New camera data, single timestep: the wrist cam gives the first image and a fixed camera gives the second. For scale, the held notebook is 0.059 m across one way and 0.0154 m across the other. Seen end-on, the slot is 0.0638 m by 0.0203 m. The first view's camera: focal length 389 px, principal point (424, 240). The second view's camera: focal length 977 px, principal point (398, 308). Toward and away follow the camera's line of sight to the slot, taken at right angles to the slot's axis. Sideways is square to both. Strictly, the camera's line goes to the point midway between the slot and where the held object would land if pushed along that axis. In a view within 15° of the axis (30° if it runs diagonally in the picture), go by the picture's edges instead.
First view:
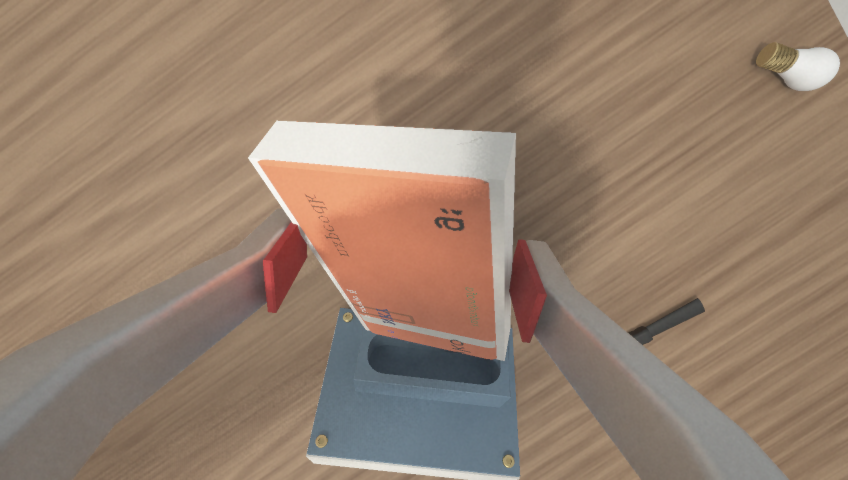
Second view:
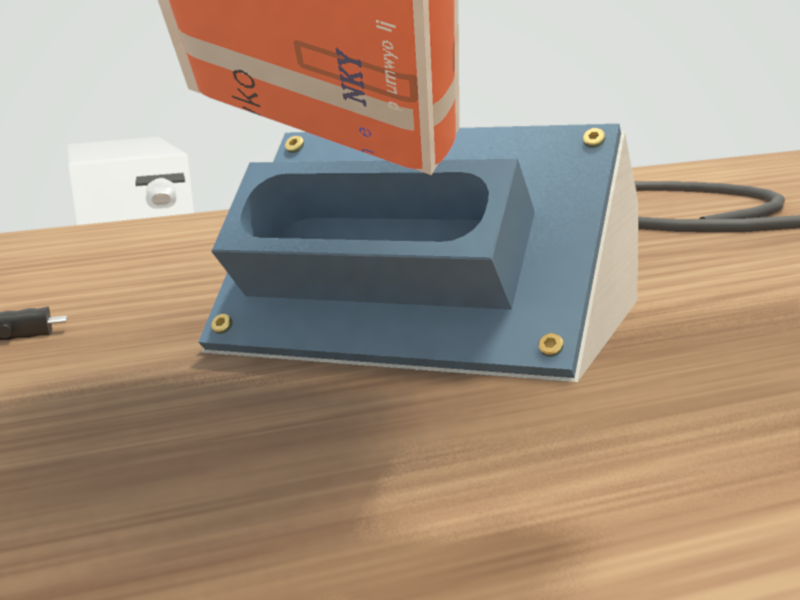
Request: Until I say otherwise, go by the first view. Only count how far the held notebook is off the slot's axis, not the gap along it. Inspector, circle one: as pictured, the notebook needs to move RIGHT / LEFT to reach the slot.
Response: Right
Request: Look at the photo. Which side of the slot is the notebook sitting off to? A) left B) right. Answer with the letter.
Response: A
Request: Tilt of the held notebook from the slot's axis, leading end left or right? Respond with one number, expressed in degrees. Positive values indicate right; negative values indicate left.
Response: 15
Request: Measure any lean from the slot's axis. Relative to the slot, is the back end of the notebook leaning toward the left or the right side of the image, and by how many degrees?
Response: Toward the left side, 15 degrees
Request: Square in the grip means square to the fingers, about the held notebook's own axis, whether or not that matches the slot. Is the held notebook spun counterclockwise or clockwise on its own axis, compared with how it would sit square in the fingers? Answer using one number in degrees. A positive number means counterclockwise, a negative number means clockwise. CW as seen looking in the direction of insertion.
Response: -12
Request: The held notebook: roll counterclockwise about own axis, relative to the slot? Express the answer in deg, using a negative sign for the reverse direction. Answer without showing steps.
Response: -12
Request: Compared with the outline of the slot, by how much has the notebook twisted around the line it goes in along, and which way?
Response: Clockwise, 12°.
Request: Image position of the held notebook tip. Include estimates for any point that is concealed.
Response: (434, 328)
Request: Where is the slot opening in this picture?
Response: (434, 357)
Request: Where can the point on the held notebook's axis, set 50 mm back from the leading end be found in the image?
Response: (411, 261)
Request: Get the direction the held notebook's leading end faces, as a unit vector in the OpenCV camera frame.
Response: [0.16, 0.59, 0.79]
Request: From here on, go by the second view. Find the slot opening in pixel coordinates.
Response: (359, 205)
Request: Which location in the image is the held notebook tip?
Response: (322, 108)
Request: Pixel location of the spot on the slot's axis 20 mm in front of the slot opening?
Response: (328, 148)
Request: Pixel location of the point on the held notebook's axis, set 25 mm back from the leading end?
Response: (306, 17)
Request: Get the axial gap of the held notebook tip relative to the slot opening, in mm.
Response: 32.8 mm
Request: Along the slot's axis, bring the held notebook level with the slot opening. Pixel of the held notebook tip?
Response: (374, 206)
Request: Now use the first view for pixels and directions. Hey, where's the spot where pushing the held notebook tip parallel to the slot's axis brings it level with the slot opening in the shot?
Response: (426, 356)
